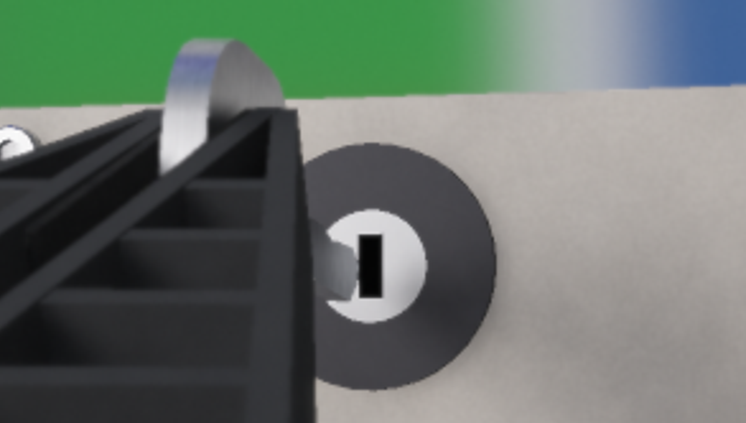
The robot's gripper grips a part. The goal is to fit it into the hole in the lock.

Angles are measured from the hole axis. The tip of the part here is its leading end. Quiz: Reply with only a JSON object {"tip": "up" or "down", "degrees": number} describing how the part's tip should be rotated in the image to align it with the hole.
{"tip": "up", "degrees": 7.2}
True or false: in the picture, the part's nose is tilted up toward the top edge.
False
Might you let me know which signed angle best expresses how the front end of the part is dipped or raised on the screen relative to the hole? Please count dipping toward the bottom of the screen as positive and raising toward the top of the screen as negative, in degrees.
+7.2°
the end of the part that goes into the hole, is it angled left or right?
left
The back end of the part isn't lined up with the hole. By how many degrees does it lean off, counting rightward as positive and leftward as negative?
+2.0°
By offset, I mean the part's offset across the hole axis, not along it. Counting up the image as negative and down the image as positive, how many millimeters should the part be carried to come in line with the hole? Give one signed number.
-1.2 mm
